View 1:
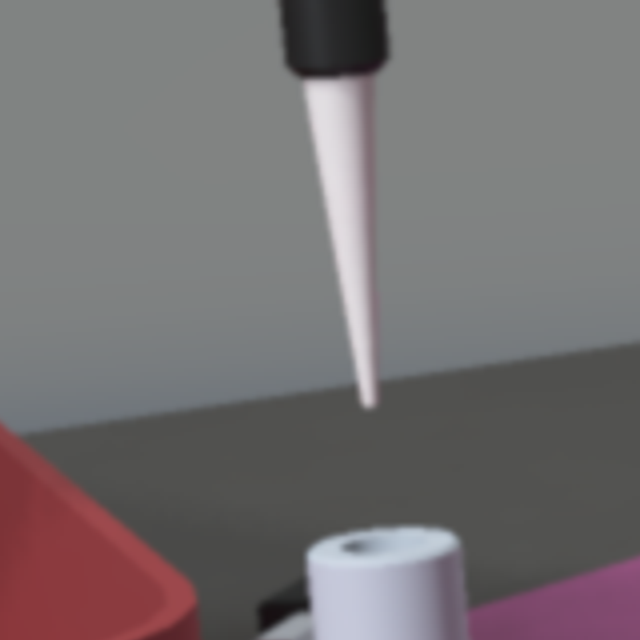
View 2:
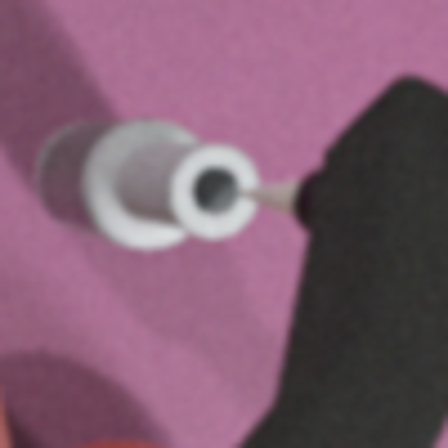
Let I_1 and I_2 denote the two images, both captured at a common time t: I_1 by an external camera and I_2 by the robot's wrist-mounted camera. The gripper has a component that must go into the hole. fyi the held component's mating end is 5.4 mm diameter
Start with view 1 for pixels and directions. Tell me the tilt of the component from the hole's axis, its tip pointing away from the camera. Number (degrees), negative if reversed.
0
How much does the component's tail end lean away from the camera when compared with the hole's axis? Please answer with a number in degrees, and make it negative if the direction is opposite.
0
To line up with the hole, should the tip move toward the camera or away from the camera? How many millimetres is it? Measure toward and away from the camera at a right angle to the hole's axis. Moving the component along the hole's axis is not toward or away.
0.0 mm
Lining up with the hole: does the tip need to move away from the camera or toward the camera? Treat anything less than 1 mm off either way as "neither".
neither
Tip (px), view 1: (370,404)
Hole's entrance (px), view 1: (383,544)
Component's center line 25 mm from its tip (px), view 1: (338,70)
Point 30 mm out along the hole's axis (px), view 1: (346,148)
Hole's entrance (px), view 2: (215,190)
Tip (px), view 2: (244,193)
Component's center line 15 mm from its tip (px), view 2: (289,198)
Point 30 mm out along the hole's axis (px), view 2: (302,200)
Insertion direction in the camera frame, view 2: [-0.48, 0.07, 0.87]
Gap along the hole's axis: 10.8 mm
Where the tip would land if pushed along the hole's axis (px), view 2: (215,190)
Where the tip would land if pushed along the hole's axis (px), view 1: (383,544)
